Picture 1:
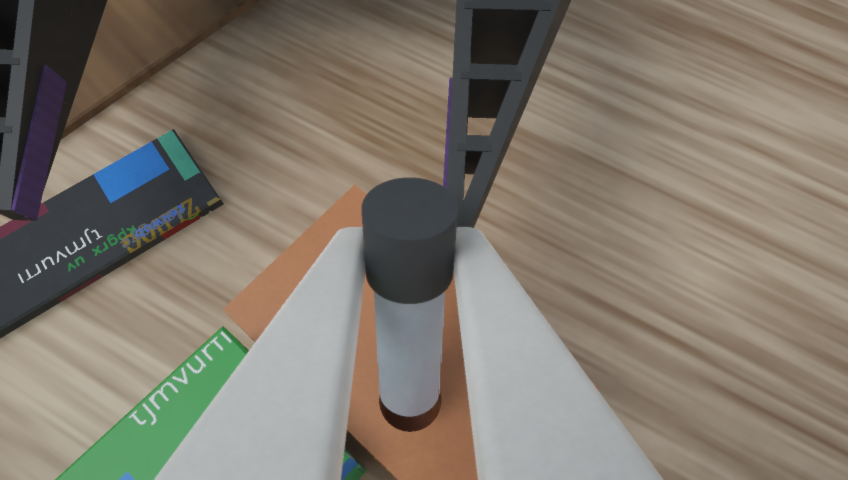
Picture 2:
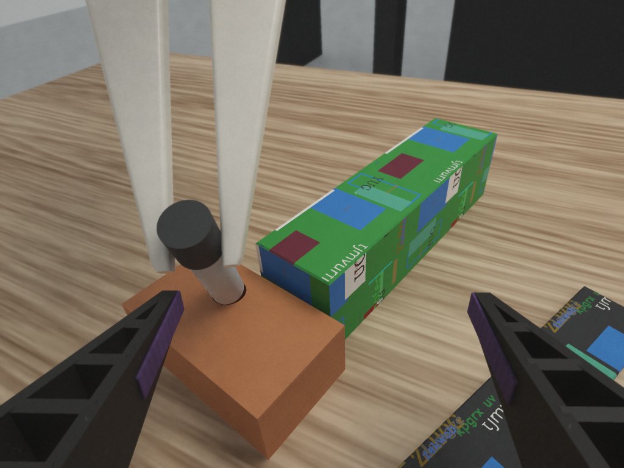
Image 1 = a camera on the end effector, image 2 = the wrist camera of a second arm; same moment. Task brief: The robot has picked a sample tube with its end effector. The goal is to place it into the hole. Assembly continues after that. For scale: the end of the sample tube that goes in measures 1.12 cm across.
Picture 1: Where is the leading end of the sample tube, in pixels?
[409, 392]

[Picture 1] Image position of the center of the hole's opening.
[410, 399]

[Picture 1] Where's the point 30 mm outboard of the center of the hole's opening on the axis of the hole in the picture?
[405, 365]

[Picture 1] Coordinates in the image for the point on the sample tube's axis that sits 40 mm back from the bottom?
[409, 236]

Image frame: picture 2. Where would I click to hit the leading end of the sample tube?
[227, 289]

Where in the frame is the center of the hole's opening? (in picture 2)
[229, 291]

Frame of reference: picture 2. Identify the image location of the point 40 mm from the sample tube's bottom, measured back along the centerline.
[191, 234]

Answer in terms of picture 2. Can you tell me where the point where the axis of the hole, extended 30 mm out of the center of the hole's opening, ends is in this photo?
[211, 221]

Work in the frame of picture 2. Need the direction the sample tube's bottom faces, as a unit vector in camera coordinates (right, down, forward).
[0.05, 0.46, 0.89]

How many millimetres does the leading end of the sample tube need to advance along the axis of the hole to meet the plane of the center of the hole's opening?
2 mm

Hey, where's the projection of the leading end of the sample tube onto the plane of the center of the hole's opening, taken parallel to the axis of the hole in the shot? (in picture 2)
[229, 293]

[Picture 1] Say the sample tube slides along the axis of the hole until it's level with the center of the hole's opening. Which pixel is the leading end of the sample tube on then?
[409, 394]

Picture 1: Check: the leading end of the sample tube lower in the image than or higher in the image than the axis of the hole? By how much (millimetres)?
higher, 1 mm

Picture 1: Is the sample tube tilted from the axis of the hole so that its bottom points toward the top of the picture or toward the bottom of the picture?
down

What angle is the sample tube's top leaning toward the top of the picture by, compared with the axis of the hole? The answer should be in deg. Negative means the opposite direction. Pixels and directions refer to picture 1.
+24

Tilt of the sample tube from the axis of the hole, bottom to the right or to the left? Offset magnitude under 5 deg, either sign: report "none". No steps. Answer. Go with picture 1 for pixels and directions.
none

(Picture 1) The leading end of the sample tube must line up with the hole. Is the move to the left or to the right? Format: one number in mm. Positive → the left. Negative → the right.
0

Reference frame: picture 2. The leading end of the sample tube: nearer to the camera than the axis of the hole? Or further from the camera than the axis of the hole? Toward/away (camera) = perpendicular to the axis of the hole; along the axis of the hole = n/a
nearer

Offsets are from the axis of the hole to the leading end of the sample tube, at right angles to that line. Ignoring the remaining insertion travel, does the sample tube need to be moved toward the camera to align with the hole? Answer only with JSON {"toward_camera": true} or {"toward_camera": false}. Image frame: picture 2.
{"toward_camera": false}
